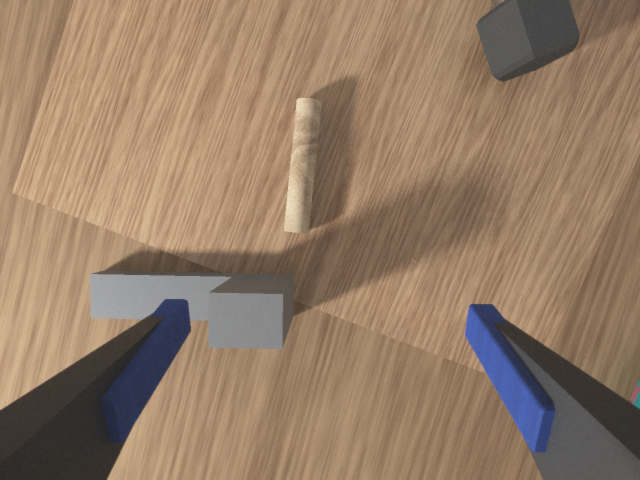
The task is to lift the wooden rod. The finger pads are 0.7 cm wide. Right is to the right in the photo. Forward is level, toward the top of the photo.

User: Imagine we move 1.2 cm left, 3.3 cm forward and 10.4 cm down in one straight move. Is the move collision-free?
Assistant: Yes.

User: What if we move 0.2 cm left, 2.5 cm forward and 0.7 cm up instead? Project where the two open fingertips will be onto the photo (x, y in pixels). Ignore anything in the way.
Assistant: [169, 223] and [468, 227]

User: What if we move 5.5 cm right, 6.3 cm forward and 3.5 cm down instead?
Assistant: [379, 108] and [597, 109]
